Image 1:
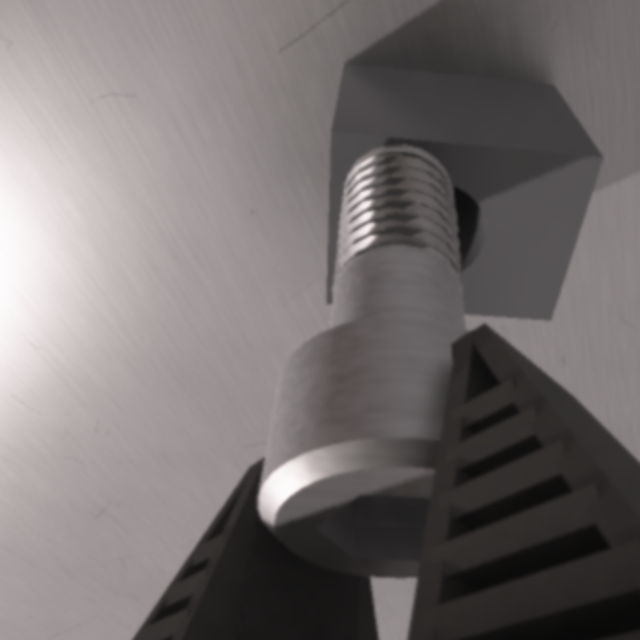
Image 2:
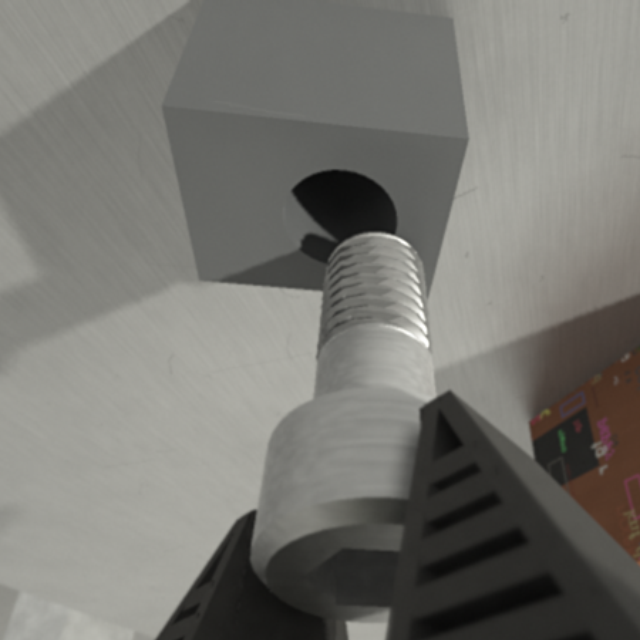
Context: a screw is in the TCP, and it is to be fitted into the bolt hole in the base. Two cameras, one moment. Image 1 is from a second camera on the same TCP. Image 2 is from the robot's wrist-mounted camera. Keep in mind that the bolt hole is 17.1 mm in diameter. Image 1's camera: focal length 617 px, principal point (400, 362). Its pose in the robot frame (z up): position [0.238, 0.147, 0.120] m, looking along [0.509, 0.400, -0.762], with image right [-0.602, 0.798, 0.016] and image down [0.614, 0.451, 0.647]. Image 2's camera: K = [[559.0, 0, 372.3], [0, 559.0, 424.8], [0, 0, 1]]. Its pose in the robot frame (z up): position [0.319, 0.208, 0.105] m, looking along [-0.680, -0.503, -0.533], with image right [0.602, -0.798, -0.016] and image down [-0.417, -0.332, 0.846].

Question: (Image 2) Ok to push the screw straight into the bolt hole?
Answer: No. Swing the screw's tail end 9° farther from the camera, pivoting on its leading end. Shift the screw 0.56 cm left and 0.78 cm closer to the camera. Then slide it straight in.
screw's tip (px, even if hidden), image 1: (398, 192)
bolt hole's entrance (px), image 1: (431, 234)
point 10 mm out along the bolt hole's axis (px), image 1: (435, 268)
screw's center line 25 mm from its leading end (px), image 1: (397, 314)
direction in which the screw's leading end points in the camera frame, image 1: [0.00, -0.76, 0.66]
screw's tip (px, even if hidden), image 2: (374, 274)
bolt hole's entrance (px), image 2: (340, 221)
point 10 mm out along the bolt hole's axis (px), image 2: (337, 268)
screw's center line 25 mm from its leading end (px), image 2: (374, 385)
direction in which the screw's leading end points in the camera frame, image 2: [0.00, -0.76, 0.66]
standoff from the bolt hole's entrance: 0.23 cm
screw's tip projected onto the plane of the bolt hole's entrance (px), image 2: (374, 264)
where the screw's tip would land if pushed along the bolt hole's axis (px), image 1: (398, 185)

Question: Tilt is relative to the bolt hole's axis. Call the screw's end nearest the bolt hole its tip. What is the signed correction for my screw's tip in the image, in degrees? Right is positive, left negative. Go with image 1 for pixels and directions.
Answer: -2°

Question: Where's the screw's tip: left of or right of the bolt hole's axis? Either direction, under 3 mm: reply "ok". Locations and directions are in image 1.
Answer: left

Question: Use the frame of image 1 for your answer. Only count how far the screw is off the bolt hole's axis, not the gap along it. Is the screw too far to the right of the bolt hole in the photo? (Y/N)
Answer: N

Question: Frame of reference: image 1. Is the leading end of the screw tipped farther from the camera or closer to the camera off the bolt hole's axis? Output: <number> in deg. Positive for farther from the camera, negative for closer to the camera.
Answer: -9

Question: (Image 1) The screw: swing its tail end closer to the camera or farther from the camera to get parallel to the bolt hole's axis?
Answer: closer
